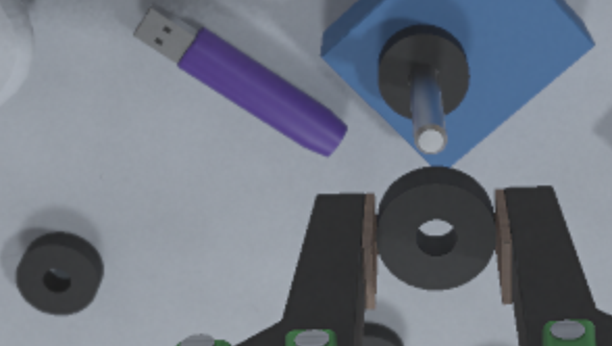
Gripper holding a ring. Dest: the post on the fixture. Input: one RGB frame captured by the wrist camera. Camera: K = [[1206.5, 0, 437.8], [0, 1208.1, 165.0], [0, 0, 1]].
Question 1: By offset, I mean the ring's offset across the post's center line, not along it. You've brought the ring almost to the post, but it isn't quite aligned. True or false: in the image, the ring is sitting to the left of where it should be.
True

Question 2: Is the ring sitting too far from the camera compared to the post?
Yes
